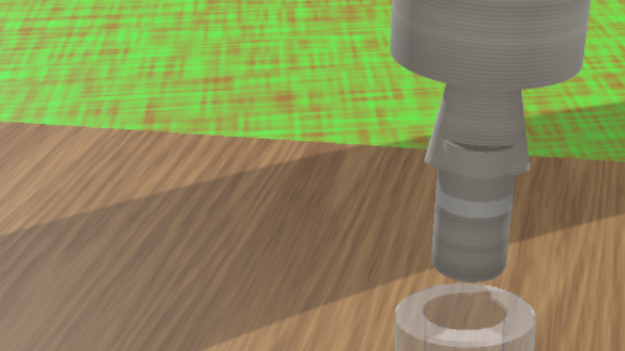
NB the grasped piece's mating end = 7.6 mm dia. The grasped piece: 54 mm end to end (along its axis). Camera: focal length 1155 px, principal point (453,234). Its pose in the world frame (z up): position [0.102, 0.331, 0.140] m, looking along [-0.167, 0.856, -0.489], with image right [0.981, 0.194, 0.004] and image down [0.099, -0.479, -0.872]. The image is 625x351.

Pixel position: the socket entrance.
(465,310)
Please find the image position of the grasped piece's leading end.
(468,264)
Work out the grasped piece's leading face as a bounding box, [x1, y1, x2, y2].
[431, 245, 505, 283]
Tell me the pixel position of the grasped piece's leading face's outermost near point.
(468,283)
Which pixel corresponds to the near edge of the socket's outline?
(464,329)
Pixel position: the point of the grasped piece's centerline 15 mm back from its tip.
(480,127)
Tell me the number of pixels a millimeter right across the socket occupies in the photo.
10.1
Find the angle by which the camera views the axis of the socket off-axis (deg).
64°
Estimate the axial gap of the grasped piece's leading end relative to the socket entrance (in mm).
3 mm
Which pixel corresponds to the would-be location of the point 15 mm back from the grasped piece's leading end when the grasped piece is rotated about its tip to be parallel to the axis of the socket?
(472,121)
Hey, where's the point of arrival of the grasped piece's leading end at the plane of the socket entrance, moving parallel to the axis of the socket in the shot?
(467,293)
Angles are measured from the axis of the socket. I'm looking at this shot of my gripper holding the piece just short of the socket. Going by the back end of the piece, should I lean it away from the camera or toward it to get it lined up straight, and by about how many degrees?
Away from the camera, 6°
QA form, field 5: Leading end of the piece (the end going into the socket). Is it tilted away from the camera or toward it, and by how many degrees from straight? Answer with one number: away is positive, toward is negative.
6°
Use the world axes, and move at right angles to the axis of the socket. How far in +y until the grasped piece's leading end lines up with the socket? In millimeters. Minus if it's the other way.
-4
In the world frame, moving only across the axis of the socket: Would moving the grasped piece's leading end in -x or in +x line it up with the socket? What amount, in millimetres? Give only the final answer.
0 mm
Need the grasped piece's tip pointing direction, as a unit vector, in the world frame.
[-0.06, -0.03, -1.00]
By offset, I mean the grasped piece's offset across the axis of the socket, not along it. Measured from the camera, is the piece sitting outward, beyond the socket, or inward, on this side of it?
Outward
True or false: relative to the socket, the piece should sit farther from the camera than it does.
False
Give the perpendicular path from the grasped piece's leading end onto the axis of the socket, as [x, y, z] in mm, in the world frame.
[0.5, -4.2, 0.5]
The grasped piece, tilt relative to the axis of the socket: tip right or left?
left
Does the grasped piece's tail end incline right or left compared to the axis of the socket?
right
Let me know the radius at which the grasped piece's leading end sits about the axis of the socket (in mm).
4 mm
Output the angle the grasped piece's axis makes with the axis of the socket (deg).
7°
